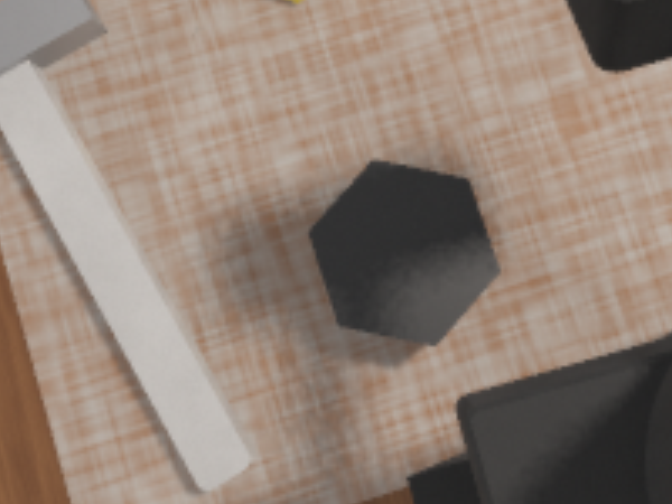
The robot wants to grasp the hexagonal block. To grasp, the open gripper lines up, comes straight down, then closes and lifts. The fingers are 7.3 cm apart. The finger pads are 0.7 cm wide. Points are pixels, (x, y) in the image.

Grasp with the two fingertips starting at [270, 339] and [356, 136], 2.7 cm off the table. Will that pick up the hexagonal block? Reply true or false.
false
